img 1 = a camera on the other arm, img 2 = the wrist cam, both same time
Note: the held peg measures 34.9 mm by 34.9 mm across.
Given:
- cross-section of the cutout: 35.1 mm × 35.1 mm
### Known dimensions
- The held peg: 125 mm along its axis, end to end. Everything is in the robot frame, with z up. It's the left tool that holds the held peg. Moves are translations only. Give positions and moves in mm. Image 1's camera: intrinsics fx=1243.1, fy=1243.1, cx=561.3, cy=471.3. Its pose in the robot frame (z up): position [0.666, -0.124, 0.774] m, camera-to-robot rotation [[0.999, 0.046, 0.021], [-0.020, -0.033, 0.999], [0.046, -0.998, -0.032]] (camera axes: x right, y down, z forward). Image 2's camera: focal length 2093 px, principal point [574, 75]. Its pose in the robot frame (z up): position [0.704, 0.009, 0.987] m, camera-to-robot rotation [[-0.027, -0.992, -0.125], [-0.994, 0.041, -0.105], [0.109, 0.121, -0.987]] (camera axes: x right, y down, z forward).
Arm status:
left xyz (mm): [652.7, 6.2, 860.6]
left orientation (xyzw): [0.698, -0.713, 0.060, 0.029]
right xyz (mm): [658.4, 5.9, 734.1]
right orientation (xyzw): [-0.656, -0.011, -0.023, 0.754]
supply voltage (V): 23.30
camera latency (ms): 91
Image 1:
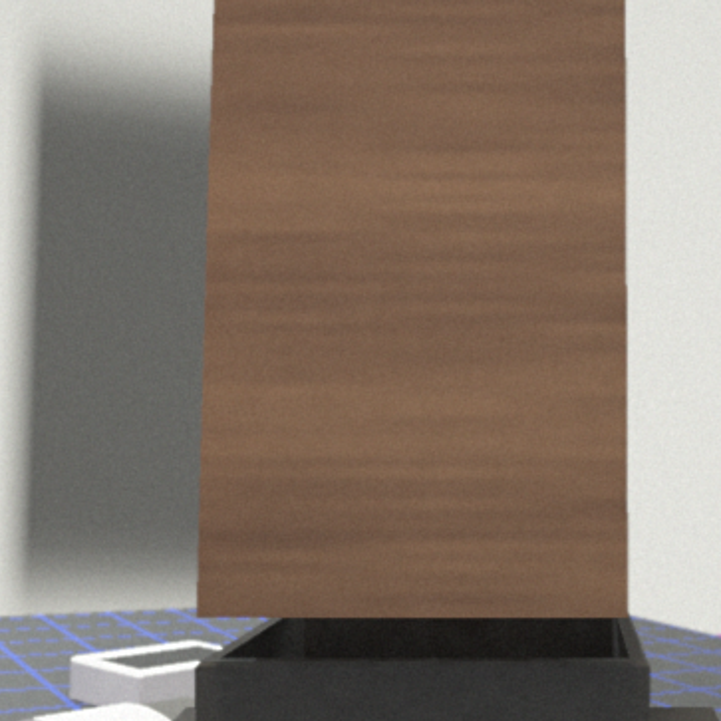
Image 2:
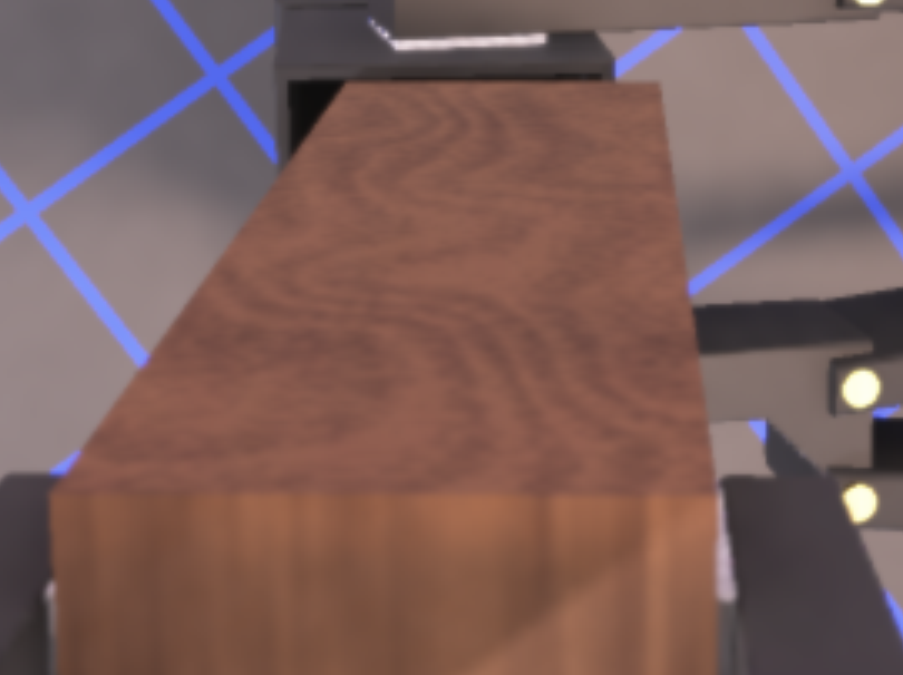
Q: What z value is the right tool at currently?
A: 734.1 mm
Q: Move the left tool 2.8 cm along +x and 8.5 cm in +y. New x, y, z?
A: [680.7, 91.2, 860.6]
